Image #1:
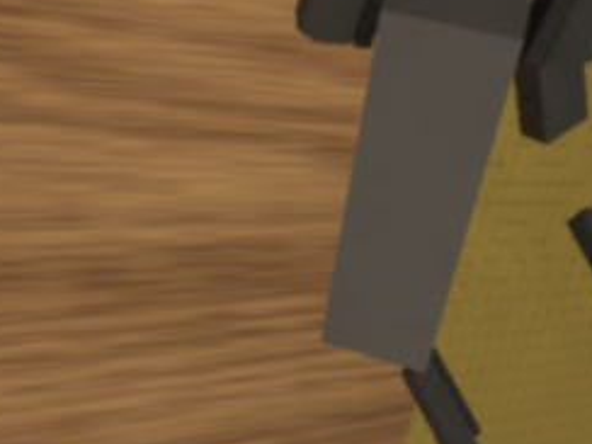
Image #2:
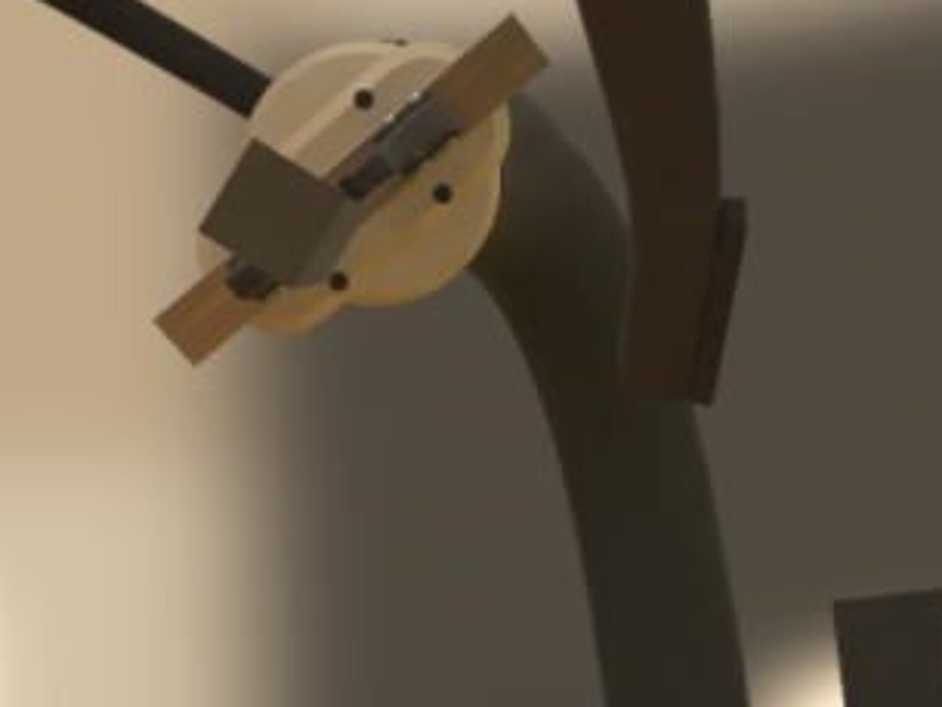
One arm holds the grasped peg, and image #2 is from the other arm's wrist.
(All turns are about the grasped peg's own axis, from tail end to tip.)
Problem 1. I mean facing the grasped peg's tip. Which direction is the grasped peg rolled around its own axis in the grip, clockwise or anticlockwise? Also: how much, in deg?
18 deg anticlockwise
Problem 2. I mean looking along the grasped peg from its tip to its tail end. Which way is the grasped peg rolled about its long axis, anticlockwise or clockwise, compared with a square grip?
Anticlockwise
